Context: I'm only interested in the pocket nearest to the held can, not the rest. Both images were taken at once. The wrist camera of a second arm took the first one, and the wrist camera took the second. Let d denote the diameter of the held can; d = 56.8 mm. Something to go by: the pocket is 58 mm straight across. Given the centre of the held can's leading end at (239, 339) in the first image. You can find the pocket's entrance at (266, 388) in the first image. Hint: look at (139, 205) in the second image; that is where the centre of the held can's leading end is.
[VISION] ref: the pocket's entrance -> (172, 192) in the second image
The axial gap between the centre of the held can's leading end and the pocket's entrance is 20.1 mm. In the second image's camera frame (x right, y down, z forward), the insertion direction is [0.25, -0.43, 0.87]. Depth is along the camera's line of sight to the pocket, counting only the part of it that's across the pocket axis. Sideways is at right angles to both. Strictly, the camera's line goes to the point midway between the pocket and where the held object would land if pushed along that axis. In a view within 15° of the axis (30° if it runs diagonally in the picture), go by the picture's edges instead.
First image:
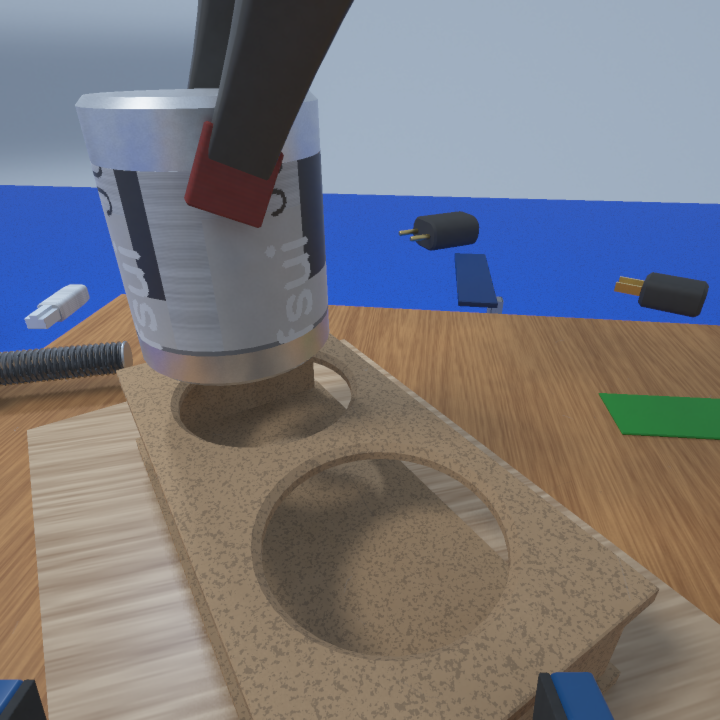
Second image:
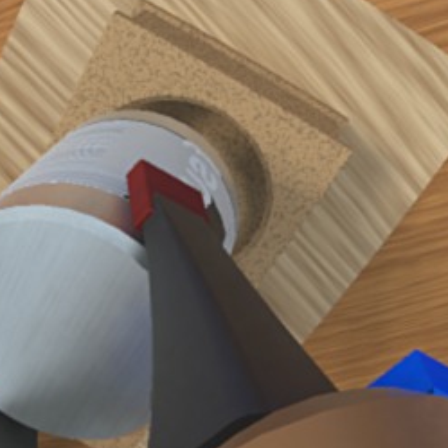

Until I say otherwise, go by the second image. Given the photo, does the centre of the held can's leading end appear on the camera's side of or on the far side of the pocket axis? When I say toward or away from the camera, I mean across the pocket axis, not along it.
camera's side
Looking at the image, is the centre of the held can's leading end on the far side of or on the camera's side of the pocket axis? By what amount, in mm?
camera's side, 1 mm
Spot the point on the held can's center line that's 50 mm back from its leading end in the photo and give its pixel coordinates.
(83, 293)
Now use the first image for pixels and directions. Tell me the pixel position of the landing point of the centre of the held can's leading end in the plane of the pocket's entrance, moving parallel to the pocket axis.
(246, 392)
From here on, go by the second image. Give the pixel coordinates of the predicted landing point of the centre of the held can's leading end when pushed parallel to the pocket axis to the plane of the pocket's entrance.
(155, 179)
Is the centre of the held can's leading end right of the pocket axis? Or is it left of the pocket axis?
left
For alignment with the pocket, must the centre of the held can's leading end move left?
no
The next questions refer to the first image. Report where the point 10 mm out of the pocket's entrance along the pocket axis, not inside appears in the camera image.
(263, 362)
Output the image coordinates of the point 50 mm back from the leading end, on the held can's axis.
(213, 172)
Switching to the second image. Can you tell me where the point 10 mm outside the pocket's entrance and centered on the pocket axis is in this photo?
(165, 205)
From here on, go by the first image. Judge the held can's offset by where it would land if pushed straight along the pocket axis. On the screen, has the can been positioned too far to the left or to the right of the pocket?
It has been positioned too far to the left.
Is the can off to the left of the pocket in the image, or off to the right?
It's off to the left.
